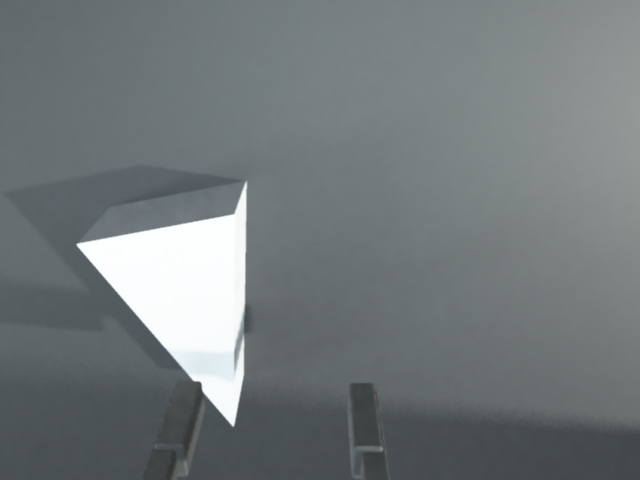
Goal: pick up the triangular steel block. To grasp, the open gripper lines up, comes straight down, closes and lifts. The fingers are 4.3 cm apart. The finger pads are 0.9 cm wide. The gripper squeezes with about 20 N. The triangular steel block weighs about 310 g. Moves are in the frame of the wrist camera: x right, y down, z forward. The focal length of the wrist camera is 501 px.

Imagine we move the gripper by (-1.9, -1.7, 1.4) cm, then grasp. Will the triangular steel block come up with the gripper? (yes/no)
yes

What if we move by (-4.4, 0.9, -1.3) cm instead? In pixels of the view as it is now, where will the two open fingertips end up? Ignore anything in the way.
(30, 445) and (188, 447)

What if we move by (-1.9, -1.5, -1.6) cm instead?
(119, 356) and (281, 358)

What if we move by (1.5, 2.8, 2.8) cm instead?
(263, 450) and (385, 452)

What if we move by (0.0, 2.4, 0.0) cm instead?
(205, 475) and (349, 476)

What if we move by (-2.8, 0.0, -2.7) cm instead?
(61, 429) and (238, 431)
